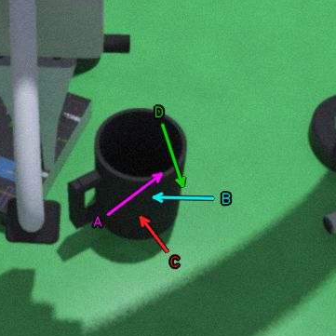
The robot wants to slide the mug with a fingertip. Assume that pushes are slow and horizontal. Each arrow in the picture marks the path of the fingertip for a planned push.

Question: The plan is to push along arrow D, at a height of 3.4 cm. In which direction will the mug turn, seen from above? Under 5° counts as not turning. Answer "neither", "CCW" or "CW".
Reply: CW

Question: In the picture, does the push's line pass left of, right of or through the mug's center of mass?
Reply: Right of it

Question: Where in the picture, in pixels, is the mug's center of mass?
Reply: (132, 182)

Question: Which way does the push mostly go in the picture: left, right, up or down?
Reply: down

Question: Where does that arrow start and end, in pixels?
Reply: From (162, 124) to (182, 185)
